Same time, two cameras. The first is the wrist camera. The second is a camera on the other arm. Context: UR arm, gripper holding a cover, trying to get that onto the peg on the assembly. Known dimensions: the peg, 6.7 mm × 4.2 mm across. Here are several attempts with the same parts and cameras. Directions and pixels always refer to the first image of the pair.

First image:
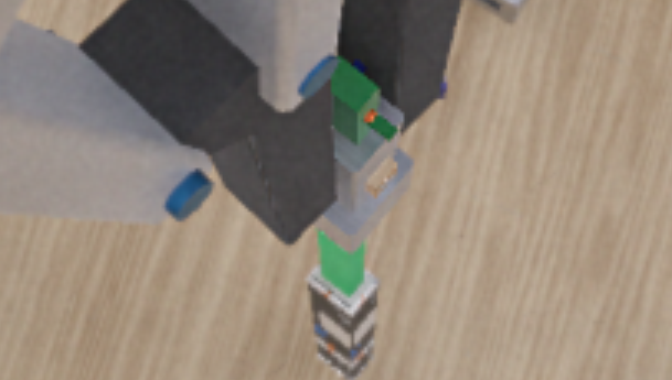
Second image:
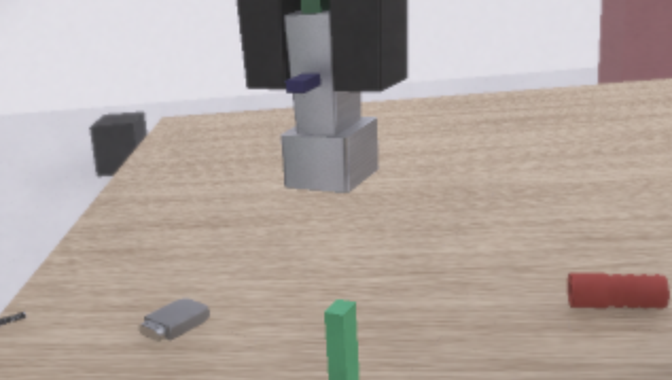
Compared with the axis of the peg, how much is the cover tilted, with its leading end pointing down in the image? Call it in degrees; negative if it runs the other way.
0.1
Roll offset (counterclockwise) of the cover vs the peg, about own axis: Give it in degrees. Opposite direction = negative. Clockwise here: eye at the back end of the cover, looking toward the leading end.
0.0
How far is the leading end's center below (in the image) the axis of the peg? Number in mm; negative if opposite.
-0.2
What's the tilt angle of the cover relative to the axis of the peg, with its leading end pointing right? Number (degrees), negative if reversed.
-0.1
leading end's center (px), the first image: (338, 184)
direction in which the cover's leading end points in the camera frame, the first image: [0.00, 0.16, 0.99]
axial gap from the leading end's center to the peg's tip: 28.3 mm

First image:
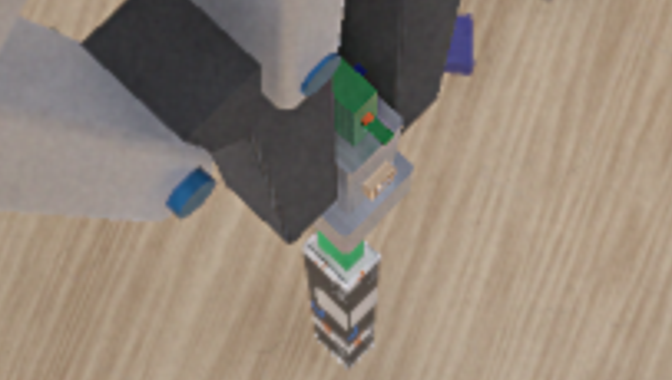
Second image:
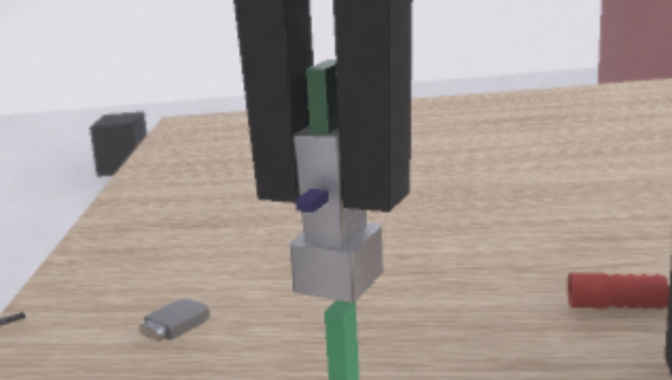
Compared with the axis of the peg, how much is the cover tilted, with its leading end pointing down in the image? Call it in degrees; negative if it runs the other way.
0.0
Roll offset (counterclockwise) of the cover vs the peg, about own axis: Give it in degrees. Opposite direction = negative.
0.0
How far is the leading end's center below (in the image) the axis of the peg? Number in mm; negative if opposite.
0.0
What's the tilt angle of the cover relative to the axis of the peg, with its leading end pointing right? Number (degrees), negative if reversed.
0.0
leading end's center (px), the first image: (338, 183)
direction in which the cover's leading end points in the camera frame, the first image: [0.00, 0.16, 0.99]
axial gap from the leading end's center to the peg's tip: 5.6 mm

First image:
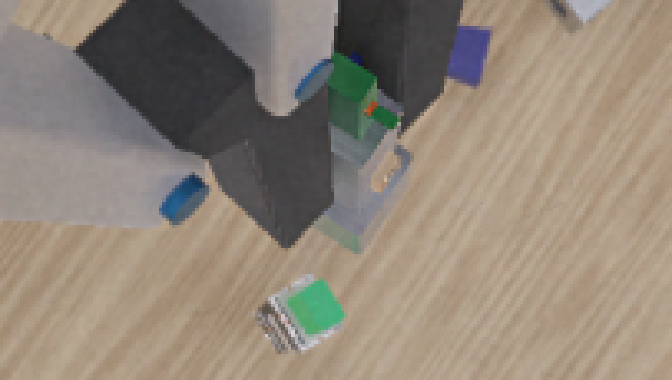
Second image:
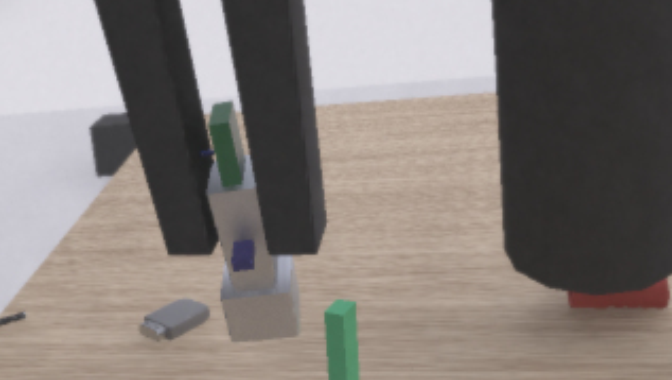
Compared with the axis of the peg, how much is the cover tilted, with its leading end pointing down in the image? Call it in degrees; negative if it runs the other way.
10.1
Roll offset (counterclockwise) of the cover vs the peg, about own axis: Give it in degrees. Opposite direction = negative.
24.5
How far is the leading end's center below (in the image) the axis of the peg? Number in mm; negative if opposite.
-16.5
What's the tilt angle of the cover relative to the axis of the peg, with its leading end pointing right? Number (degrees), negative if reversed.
5.7
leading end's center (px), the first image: (338, 187)
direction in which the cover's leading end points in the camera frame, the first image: [0.01, 0.18, 0.98]
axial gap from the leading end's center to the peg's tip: 2.1 mm
